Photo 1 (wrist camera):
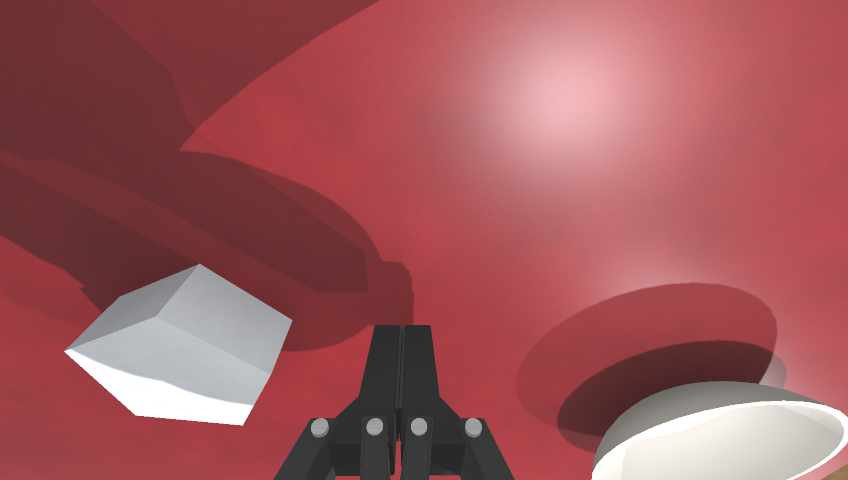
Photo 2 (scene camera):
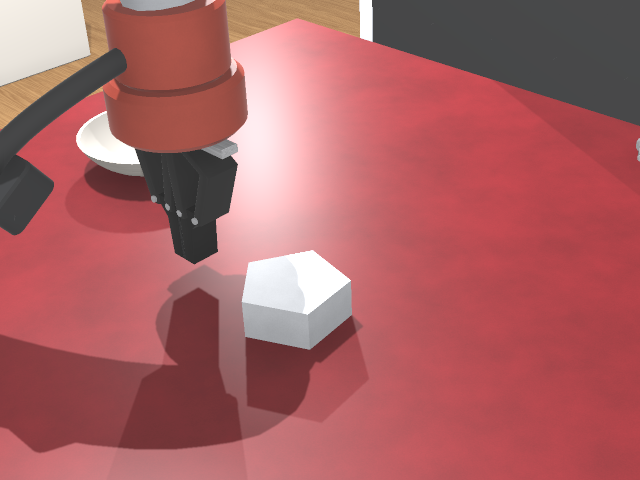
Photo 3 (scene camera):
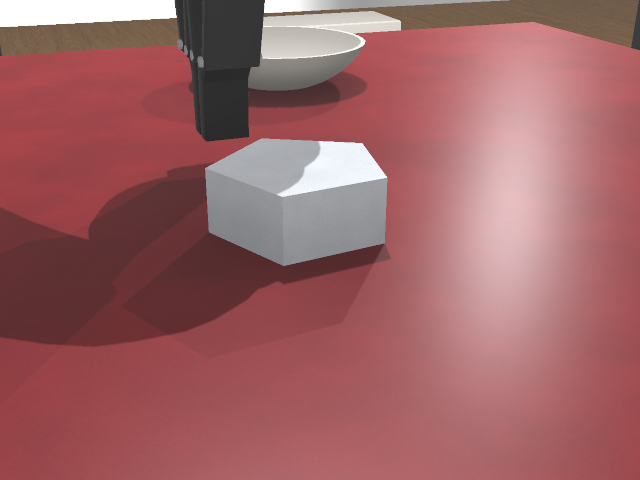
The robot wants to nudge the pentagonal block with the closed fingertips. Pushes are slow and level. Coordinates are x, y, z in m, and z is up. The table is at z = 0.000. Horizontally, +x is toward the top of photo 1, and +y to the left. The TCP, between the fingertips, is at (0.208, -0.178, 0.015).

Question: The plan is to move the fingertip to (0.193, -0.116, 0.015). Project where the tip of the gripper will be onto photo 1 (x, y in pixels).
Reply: (253, 368)

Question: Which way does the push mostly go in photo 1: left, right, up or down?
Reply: left

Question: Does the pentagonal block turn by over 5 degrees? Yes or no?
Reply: Yes
